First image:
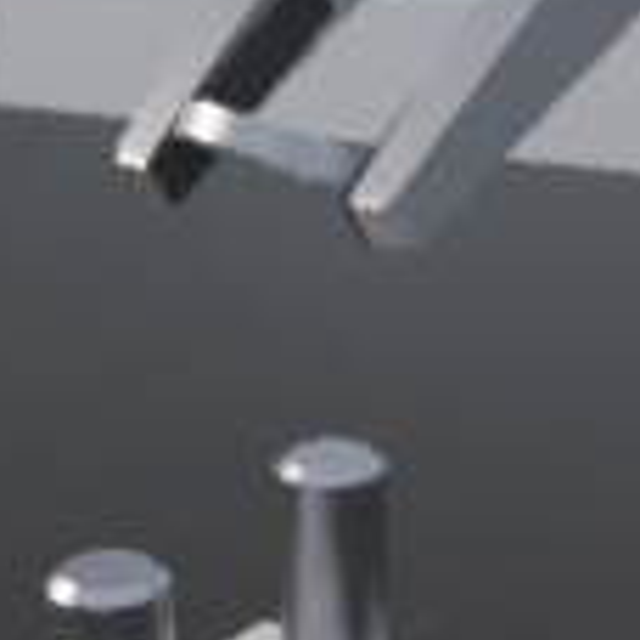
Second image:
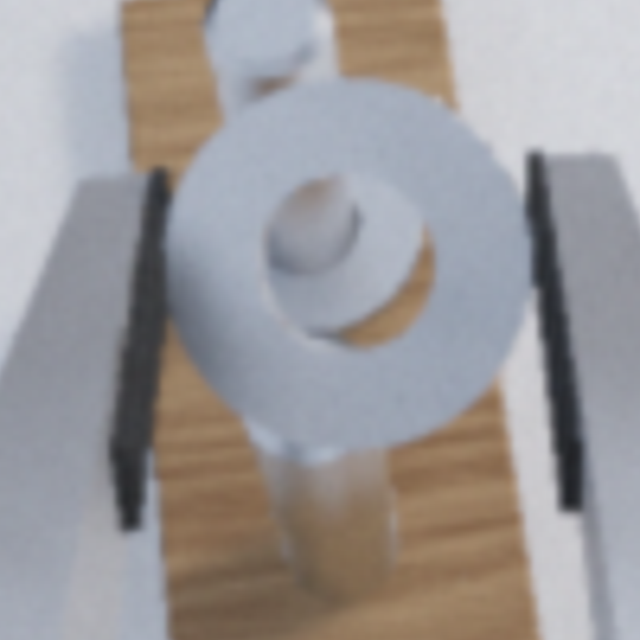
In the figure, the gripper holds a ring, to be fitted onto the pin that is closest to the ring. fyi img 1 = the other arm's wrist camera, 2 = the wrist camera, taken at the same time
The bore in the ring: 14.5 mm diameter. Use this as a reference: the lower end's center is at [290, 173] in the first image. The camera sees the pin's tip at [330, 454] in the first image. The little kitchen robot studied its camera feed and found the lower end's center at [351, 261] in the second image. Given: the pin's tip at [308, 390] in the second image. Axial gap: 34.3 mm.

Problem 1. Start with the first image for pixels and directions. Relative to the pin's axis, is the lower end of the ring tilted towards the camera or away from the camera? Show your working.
If it were straight, the ring would be seen about 77° from end-on
It's seen about 92° from end-on
Its top leans 92 - 77 = 15° away from the camera, so its lower end points towards the camera
Final answer: towards
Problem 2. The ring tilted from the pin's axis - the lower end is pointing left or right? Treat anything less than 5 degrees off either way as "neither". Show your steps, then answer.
Lower end at [290, 173]
10 mm back along its center line: [316, 92]
If it were straight, that would be at [288, 89]
The difference has a component of 28.6 px right
At about 8.43 px/mm, that's 28.6 / 8.43 = 3.4 mm
Its top leans asin(3.4 / 10) = 20° that way, so its lower end points left
Final answer: left
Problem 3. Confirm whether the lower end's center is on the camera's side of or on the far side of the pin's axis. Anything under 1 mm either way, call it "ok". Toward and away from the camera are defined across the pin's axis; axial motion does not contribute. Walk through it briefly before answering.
The first image: lower end at [290, 173], pin at [330, 454]
The second image: lower end at [351, 261], pin at [308, 390]
Let g be the gap along the axis, d the offset away from the first image's camera, and s the offset to the right in the first image
s ≈ -3.9 mm
In the first image it looks 33.6 mm out along the axis: 0.93 g + 0.36 d = 33.6
In the second image it looks 9.5 mm out along the axis: 0.32 g - 0.81 d - 0.5 s = 9.5
Solving: g = 34.5 mm, d = 4.3 mm
Final answer: far side
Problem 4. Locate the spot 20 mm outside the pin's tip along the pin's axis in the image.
[326, 298]
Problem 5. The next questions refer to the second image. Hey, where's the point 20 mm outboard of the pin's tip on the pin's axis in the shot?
[293, 317]
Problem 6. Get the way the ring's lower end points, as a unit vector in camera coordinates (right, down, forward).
[0.14, 0.04, 0.99]
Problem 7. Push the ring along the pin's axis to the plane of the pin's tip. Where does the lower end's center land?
[370, 394]
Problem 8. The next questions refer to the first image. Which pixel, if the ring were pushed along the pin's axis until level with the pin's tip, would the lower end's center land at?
[298, 442]
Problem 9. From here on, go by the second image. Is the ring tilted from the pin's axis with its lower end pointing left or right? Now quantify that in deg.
8 degrees right
